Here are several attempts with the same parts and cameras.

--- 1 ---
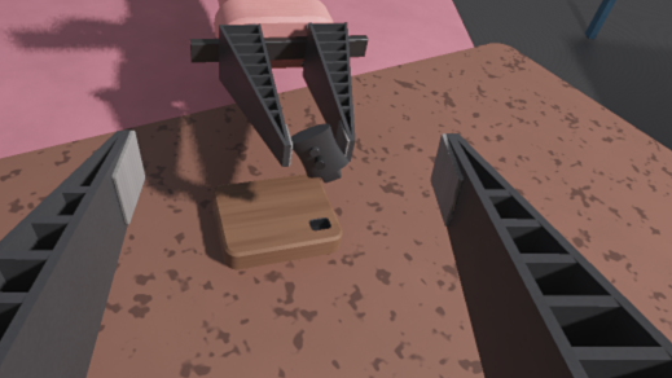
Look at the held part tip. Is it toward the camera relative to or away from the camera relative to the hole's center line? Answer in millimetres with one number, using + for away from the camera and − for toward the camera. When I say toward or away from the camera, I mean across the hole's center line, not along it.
-3.6

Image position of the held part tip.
[332, 177]

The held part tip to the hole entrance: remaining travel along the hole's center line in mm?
41.0 mm

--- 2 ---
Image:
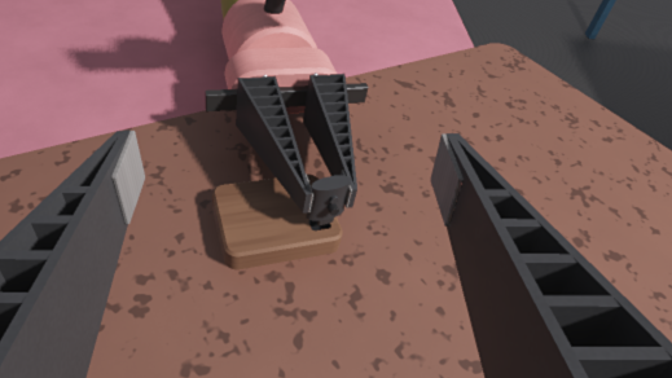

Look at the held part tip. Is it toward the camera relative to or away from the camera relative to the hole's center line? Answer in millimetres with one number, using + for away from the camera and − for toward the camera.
-0.1

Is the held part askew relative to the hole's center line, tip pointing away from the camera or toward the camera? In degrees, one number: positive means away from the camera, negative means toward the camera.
1

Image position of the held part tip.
[323, 220]

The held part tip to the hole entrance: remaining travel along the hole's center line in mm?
4.0 mm

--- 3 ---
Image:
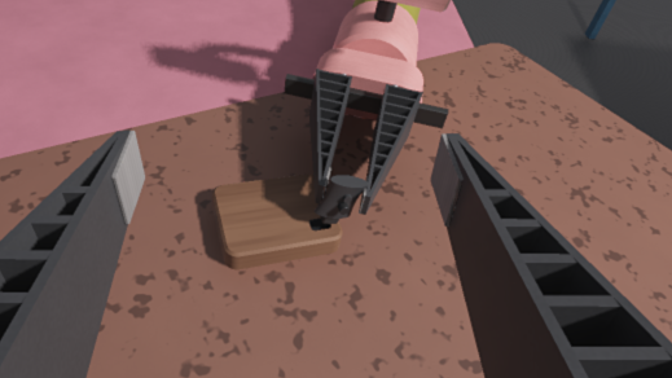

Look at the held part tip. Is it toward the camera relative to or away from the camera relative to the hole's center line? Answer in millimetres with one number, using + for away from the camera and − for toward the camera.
1.0

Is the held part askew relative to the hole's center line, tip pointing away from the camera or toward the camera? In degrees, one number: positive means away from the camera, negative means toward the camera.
-7

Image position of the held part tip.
[328, 219]

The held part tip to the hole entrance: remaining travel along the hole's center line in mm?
4.0 mm

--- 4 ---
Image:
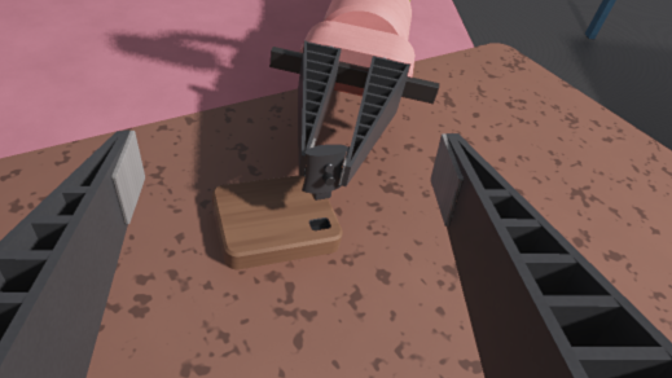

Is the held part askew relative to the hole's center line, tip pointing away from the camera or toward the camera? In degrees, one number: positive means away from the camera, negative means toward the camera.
-6

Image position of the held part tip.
[321, 195]

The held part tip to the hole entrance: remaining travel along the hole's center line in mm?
22.8 mm

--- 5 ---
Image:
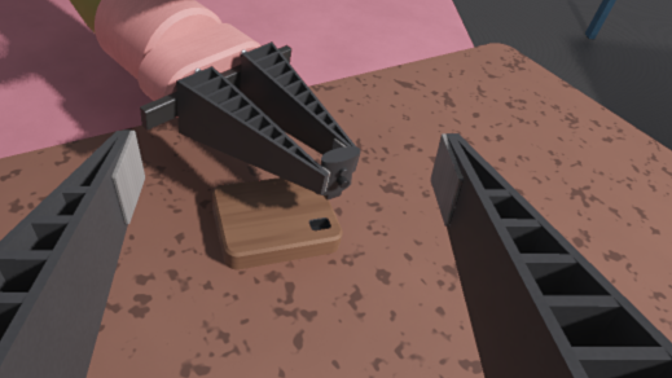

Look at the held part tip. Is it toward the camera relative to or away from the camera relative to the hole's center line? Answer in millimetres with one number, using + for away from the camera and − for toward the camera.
3.4

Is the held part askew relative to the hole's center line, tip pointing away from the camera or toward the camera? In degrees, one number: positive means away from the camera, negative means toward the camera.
1

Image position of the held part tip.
[331, 194]

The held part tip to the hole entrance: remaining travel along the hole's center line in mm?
21.6 mm

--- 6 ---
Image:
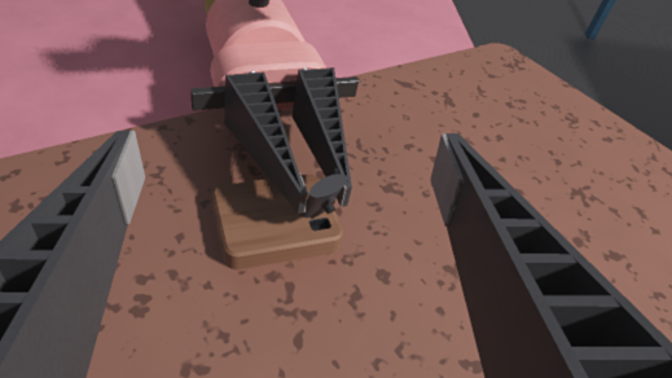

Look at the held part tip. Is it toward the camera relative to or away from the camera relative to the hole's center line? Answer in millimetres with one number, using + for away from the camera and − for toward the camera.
-2.3

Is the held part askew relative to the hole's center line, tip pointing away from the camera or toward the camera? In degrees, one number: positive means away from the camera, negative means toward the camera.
14

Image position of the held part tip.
[315, 211]

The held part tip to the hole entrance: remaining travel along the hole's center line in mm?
11.8 mm

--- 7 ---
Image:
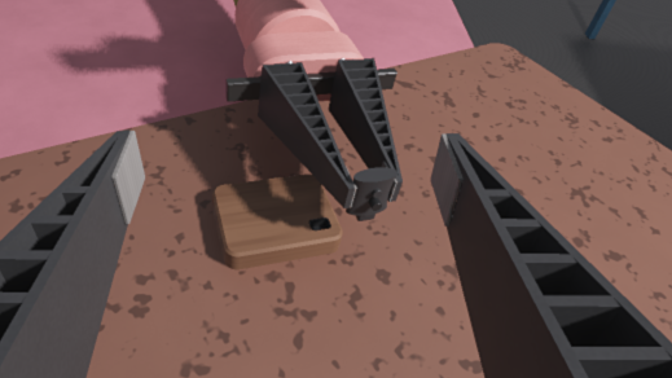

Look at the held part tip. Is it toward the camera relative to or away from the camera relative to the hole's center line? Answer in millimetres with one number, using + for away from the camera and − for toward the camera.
-7.1

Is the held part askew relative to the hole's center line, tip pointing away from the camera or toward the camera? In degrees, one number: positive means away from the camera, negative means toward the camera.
0

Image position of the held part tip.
[364, 216]

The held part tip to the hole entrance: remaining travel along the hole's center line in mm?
23.1 mm

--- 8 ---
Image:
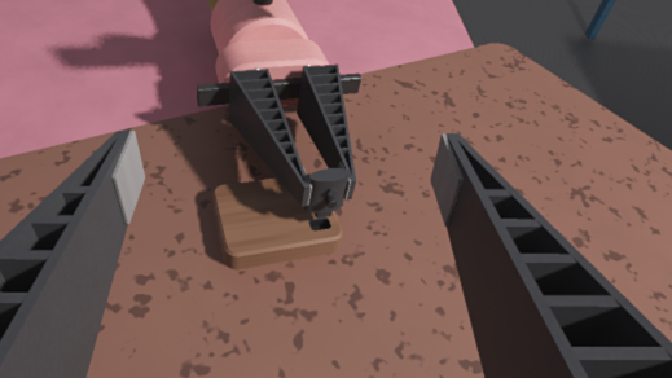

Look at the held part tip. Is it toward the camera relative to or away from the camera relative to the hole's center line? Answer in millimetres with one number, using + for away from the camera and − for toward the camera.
0.0

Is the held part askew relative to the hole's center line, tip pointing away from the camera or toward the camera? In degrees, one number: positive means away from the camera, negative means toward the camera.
0

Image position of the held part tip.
[322, 213]

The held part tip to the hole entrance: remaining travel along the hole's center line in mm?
9.0 mm
